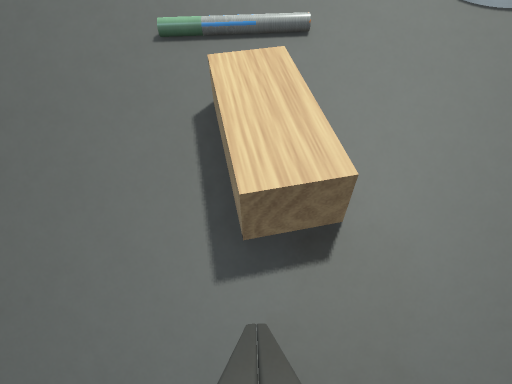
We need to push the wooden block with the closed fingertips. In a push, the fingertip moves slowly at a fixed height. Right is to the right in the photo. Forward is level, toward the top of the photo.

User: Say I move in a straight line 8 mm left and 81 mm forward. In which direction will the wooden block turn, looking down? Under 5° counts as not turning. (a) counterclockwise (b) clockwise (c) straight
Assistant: b
